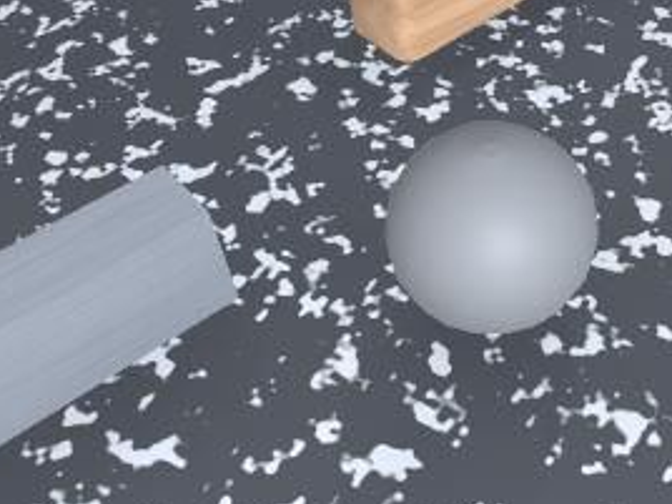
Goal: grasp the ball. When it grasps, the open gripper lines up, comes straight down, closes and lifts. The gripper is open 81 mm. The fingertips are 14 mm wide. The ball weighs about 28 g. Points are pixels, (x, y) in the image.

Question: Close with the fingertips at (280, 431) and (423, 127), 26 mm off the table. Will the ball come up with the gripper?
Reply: No.
